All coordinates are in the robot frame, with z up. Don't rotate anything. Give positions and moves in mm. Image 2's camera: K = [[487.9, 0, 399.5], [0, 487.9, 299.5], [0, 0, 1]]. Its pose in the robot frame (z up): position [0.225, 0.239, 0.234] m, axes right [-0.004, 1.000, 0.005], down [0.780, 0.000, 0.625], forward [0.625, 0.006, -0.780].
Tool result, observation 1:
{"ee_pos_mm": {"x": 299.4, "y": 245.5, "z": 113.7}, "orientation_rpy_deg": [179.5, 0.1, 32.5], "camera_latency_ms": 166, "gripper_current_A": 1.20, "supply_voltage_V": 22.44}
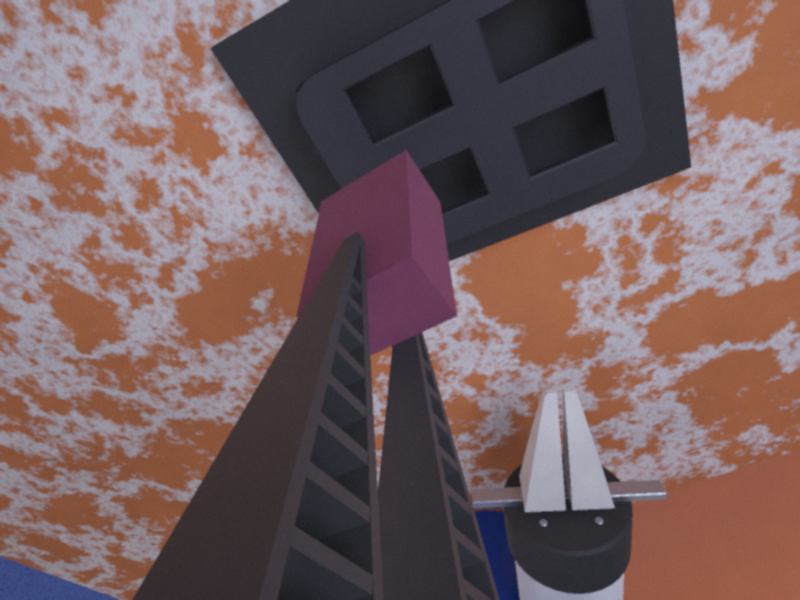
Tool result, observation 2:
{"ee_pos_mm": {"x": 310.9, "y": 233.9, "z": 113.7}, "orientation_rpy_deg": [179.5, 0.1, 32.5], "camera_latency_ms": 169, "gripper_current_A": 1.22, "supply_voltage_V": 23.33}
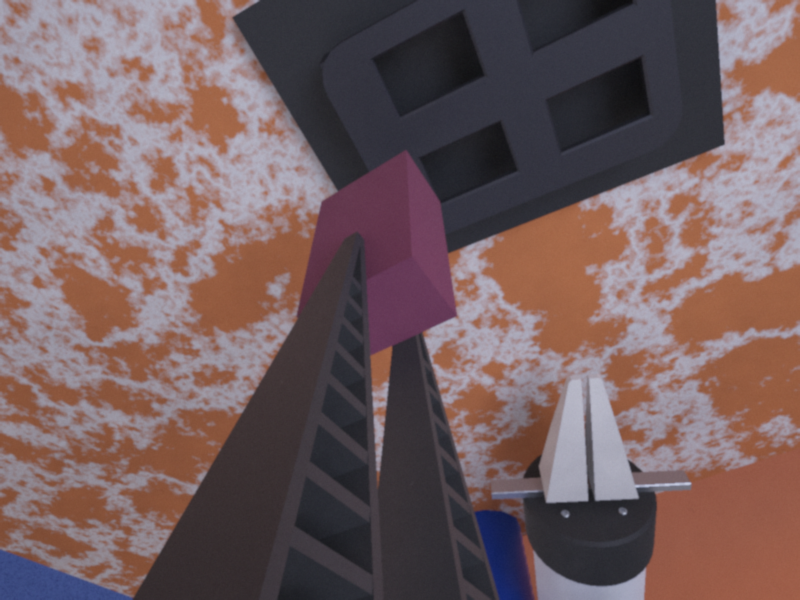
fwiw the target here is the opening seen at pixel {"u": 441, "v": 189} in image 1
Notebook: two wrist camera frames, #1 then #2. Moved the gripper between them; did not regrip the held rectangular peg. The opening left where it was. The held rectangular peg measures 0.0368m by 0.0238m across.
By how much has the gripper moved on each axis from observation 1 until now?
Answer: {"x": 11.5, "y": -11.6, "z": 0.0}
